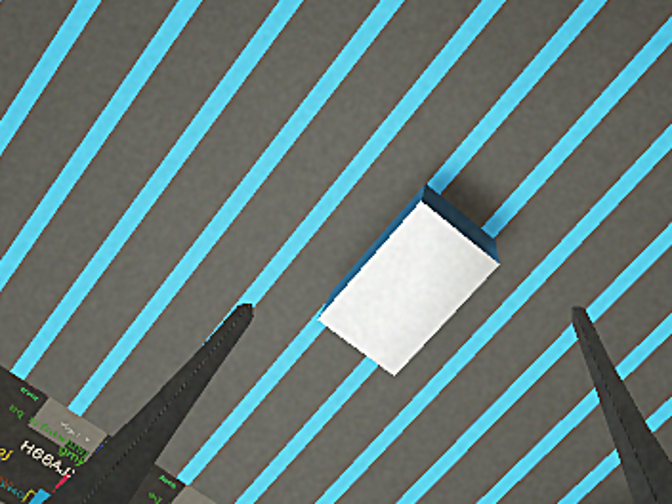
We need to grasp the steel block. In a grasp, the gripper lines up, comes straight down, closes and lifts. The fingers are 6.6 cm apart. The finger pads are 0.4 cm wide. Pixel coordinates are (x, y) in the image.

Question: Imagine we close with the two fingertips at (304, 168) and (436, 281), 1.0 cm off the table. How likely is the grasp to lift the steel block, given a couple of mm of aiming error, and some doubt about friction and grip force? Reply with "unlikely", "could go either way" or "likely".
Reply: unlikely
